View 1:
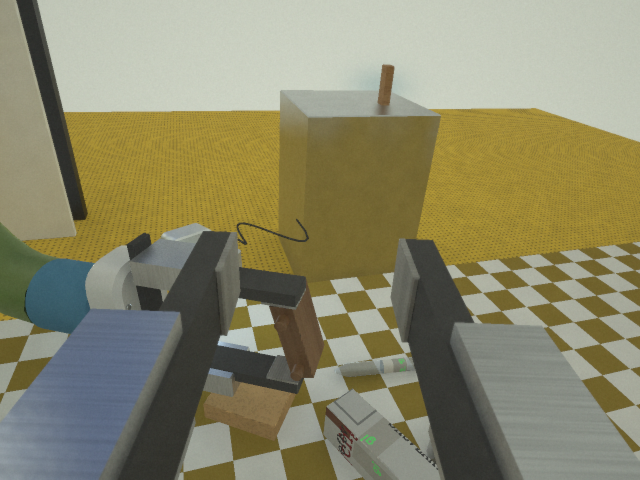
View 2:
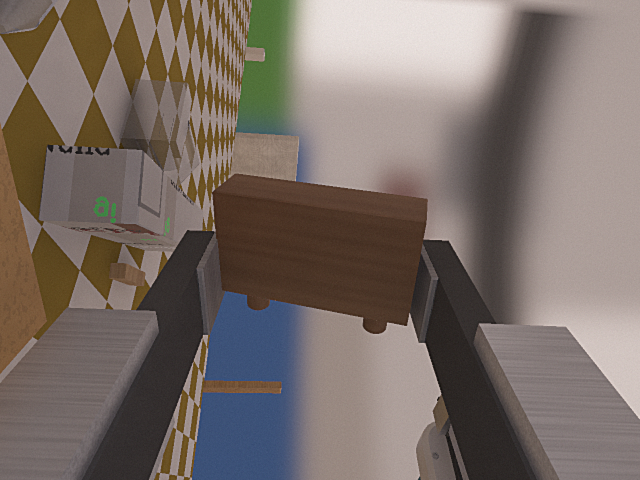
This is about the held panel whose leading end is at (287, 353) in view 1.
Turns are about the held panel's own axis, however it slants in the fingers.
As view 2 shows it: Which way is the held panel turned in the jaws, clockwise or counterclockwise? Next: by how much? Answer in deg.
14° clockwise
